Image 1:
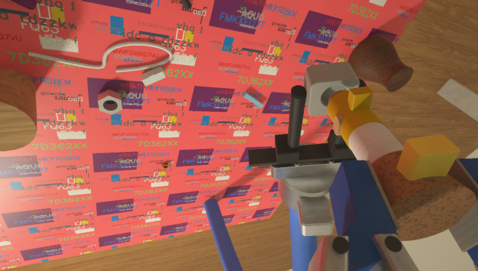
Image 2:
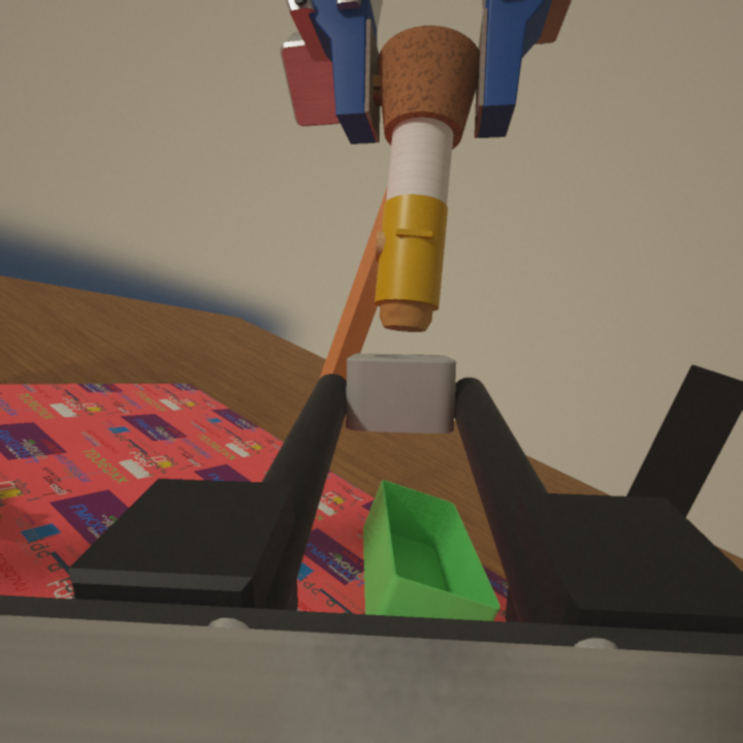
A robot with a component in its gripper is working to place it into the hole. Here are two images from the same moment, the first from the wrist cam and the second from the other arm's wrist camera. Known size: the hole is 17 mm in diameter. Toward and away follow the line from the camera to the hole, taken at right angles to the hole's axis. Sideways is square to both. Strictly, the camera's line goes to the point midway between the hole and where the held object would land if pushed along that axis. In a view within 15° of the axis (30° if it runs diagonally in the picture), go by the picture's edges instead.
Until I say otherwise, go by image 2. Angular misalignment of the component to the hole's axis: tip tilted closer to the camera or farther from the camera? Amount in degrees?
8 degrees closer
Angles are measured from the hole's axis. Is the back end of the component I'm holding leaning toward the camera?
No.
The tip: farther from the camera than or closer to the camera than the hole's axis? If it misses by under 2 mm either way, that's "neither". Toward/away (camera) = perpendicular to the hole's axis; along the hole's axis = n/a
farther
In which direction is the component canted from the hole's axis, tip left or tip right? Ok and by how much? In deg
4 degrees left
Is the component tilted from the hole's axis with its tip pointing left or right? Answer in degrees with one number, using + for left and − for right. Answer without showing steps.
+4
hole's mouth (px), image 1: (334,96)
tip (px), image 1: (339,99)
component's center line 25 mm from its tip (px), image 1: (356,122)
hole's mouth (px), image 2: (403,356)
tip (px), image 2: (404,328)
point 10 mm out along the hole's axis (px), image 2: (404,323)
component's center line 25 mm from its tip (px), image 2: (411,251)
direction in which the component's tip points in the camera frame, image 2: [-0.10, 0.99, -0.04]
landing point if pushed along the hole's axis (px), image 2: (403,355)
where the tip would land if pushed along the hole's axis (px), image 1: (335,91)
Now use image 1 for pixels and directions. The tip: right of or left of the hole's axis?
right
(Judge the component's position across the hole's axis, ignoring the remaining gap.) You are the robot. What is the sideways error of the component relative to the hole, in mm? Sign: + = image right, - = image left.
+1.8 mm
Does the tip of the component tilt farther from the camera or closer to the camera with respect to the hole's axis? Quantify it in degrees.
5 degrees farther
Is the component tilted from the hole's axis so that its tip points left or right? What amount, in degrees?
7 degrees left
